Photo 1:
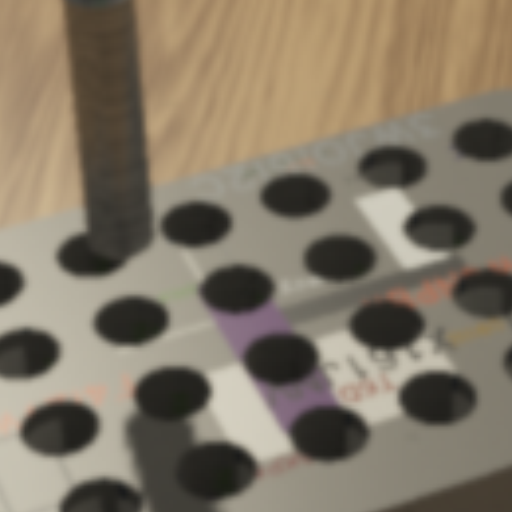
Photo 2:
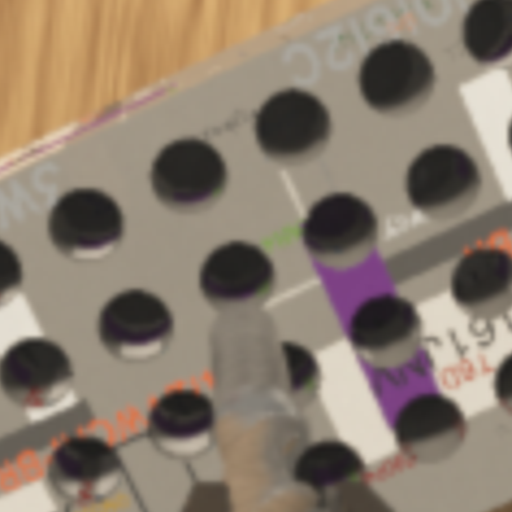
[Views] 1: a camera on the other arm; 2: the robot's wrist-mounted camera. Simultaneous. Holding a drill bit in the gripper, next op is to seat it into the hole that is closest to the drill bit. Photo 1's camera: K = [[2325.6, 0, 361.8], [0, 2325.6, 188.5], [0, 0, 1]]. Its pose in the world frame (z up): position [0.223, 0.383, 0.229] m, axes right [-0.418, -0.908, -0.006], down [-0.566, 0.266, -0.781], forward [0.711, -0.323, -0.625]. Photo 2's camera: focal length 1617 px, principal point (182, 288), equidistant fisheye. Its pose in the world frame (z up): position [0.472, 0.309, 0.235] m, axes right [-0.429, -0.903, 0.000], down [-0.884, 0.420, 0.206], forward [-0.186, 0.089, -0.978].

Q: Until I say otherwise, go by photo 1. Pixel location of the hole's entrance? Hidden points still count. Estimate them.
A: (131, 320)
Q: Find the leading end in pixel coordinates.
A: (121, 241)
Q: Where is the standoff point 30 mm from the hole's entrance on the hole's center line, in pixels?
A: (114, 129)
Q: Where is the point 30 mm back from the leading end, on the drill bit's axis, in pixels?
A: (102, 35)
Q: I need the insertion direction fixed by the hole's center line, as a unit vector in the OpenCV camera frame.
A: [0.01, 0.78, 0.62]
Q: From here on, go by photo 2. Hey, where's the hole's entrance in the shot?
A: (237, 278)
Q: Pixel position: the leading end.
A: (243, 335)
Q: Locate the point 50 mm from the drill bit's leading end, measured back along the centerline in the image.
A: (264, 470)
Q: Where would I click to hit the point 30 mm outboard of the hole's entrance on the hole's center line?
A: (247, 335)
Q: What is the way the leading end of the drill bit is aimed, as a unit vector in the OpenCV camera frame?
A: [0.00, -0.21, 0.98]
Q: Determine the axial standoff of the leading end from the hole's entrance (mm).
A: 15.8 mm
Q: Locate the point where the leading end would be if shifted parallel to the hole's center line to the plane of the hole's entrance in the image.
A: (238, 305)
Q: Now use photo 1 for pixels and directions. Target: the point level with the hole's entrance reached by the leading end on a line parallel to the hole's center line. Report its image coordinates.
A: (130, 339)
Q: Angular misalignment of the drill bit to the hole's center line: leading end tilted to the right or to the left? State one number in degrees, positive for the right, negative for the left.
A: 0
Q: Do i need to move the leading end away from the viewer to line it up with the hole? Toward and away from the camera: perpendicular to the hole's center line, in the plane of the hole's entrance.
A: Yes
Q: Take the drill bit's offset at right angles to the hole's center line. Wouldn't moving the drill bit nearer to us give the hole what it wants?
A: No
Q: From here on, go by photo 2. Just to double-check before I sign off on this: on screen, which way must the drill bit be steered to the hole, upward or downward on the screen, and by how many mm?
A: Upward, 3.4 mm
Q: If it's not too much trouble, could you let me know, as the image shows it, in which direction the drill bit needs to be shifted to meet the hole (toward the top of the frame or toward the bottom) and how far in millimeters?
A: Toward the top of the frame, 3.4 mm
